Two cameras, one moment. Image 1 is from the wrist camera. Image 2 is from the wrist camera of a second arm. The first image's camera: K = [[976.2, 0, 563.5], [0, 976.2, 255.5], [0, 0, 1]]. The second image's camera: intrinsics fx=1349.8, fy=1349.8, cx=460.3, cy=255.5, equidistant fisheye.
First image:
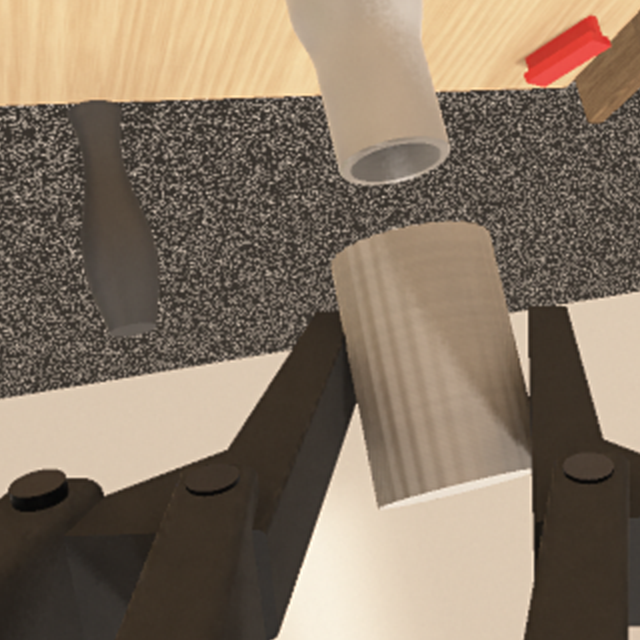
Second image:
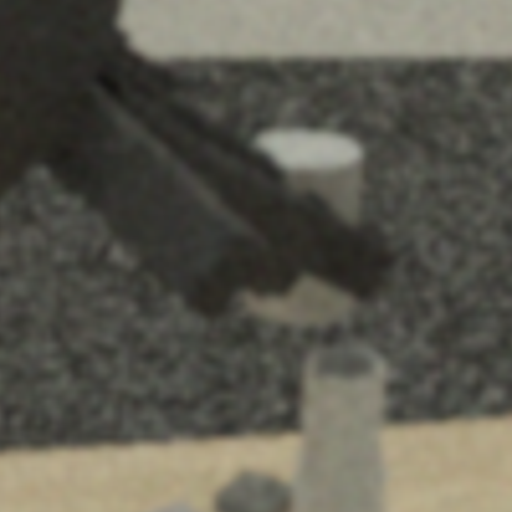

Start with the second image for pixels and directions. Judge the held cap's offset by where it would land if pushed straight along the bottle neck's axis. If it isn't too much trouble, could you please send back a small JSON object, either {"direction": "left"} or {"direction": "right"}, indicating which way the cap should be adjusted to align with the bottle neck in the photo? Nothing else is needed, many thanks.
{"direction": "right"}
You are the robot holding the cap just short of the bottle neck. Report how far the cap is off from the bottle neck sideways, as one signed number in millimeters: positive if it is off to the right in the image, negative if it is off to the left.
-9.6 mm
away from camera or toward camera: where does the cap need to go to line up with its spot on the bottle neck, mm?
away from camera, 8.3 mm
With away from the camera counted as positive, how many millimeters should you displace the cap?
8.3 mm
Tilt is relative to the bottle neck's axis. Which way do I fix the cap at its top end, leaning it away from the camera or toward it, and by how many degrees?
Away from the camera, 2°
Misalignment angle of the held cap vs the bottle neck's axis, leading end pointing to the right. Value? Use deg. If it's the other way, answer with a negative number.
-1
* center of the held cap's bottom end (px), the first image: [411, 250]
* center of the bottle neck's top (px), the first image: [396, 163]
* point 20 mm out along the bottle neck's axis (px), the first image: [428, 289]
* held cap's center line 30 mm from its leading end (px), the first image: [460, 476]
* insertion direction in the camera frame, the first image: [-0.27, -0.93, 0.23]
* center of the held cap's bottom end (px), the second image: [299, 300]
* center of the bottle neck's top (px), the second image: [344, 363]
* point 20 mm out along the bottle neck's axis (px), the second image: [348, 274]
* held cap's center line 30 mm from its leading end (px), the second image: [305, 156]
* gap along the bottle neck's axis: 1.74 cm
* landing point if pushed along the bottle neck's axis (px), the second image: [297, 379]
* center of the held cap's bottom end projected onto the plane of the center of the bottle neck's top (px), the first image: [381, 131]
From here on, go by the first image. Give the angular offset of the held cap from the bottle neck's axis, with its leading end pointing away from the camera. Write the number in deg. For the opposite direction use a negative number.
+1
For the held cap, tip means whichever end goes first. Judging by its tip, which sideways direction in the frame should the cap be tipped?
Left
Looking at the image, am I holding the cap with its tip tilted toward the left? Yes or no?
No
